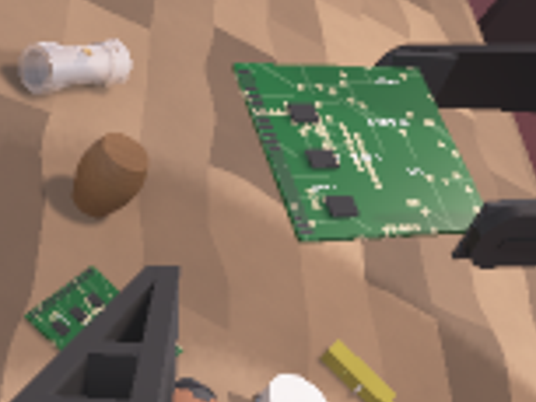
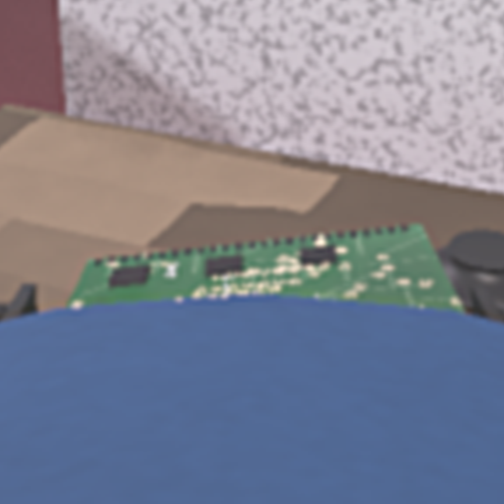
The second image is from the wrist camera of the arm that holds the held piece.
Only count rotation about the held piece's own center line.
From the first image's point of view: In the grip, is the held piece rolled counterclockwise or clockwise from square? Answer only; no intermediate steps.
Clockwise

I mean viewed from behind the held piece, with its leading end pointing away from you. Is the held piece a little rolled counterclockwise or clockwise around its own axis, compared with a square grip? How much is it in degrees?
7 degrees counterclockwise

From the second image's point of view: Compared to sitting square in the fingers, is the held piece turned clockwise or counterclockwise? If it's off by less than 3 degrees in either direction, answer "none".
Counterclockwise
